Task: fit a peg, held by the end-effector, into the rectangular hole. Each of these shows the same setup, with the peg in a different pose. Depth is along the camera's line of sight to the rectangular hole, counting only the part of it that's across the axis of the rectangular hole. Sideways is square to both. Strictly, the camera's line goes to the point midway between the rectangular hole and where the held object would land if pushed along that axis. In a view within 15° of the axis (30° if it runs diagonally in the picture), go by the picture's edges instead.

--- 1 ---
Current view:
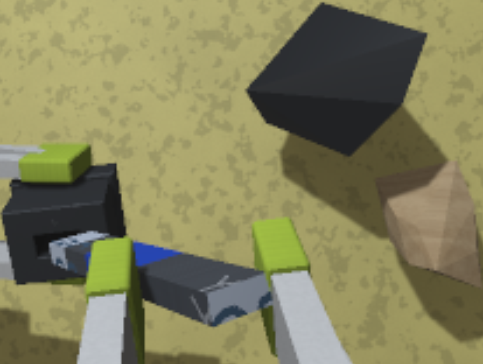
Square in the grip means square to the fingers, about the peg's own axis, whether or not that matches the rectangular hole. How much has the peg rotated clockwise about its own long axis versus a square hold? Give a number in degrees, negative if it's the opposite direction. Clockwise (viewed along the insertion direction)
-3
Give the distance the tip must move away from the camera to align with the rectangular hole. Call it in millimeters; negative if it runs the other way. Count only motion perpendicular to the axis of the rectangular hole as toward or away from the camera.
6.3
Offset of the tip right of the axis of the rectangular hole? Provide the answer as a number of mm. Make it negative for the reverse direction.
3.1
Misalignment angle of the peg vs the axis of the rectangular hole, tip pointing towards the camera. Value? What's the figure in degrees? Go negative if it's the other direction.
-25
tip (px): [72, 247]
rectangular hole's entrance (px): [58, 244]
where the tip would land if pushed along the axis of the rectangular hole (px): [79, 225]
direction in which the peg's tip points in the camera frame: [-0.51, -0.02, 0.86]

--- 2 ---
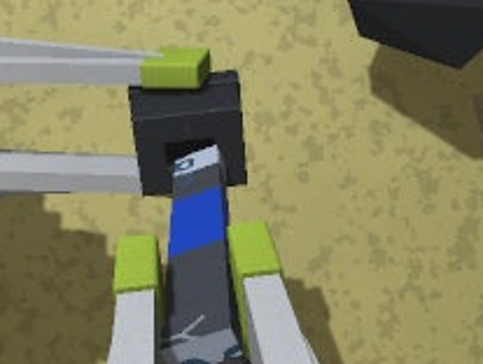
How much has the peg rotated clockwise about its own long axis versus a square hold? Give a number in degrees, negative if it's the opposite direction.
-16
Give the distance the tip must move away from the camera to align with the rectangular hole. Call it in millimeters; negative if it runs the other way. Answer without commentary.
-1.7
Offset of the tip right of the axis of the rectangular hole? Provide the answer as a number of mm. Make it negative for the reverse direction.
1.8
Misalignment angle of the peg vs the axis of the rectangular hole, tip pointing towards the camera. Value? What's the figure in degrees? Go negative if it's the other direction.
0
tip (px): [199, 161]
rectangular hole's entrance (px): [190, 153]
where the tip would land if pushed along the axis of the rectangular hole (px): [199, 159]
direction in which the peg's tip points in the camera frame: [0.00, -0.41, 0.91]

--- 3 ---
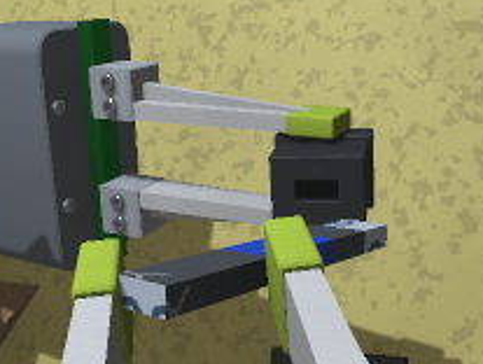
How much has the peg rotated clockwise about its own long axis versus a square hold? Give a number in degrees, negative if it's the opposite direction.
10
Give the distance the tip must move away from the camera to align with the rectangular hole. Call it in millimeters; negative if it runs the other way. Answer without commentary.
3.7
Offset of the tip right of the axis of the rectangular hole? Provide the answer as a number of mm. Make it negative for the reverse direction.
13.1
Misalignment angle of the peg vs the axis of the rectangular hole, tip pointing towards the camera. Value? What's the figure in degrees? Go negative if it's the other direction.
-5
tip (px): [364, 232]
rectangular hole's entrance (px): [316, 191]
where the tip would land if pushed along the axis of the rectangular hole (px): [369, 190]
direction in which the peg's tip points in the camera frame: [0.66, -0.07, 0.75]

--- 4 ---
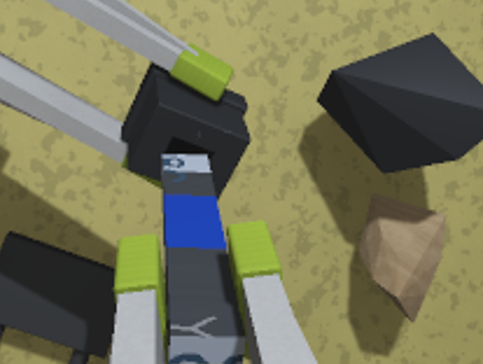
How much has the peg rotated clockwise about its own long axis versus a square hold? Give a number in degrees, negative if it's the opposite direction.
10
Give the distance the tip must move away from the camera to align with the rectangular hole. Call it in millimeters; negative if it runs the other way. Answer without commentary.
3.8
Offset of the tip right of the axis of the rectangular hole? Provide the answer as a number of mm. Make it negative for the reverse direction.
-1.5
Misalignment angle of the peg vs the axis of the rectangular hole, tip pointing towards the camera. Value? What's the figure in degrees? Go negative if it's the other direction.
-6
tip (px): [184, 164]
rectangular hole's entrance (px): [189, 155]
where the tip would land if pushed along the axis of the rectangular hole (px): [181, 142]
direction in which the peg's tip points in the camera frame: [-0.07, -0.40, 0.91]

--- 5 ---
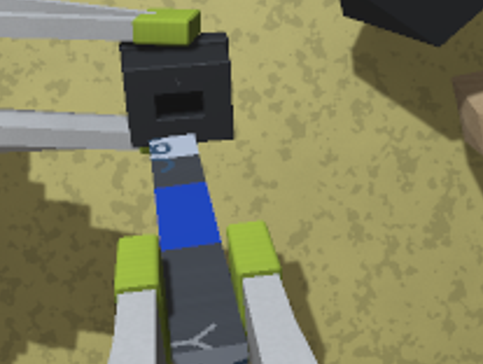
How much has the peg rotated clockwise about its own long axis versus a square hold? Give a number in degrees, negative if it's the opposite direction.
0
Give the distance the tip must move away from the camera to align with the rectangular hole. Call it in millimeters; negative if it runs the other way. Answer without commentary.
-6.1
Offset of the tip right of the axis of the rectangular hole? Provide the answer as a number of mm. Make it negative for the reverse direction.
-2.7
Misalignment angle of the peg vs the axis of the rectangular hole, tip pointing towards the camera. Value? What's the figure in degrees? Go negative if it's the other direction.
6
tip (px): [172, 146]
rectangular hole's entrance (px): [180, 105]
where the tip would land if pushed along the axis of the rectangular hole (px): [171, 131]
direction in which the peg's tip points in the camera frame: [-0.12, -0.48, 0.87]
